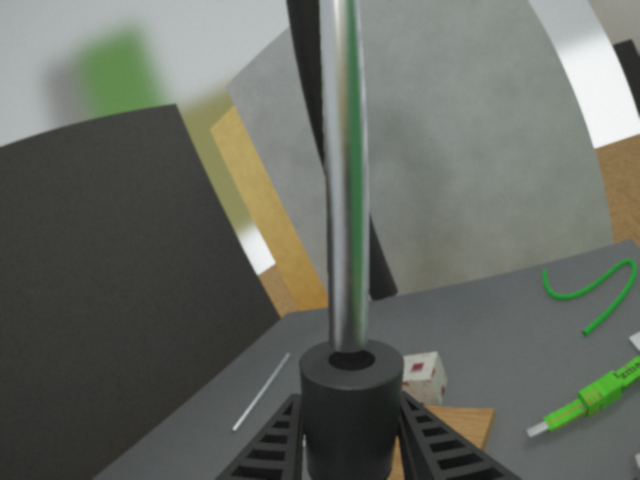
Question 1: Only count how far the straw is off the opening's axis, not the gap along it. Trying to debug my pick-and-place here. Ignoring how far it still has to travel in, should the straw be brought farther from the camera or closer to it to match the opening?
Closer
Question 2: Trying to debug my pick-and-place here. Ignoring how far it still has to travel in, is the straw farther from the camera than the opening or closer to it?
Farther
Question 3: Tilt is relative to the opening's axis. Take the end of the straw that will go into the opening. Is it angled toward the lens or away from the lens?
Away from the lens
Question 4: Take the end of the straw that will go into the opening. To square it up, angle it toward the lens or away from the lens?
Toward the lens
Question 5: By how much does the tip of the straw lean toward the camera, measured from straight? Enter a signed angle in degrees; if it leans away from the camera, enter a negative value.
-3°
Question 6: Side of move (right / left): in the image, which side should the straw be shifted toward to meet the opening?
Right
